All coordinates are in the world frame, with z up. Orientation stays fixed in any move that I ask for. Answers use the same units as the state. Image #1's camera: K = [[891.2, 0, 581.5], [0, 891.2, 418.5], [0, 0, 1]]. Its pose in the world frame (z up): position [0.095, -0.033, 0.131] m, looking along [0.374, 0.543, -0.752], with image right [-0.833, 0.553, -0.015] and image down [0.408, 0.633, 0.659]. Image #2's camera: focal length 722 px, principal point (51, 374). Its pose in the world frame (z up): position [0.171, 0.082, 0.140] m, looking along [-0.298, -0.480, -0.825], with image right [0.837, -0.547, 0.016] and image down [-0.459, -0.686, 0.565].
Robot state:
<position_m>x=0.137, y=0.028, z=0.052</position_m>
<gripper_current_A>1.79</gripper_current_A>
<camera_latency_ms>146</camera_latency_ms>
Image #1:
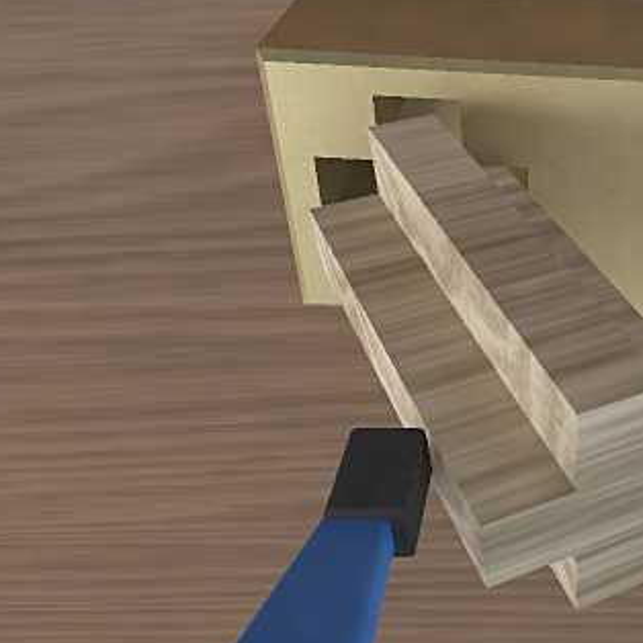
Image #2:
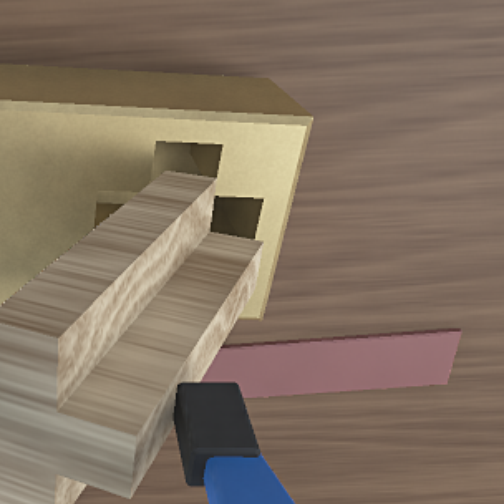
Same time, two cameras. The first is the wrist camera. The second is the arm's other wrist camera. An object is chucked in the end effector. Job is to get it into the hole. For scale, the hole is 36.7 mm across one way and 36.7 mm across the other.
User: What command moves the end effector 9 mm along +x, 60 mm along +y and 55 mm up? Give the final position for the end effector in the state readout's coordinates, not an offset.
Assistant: x=0.146, y=0.088, z=0.107
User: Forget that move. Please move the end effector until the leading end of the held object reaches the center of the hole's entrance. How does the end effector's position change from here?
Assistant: x=0.001, y=0.002, z=-0.009
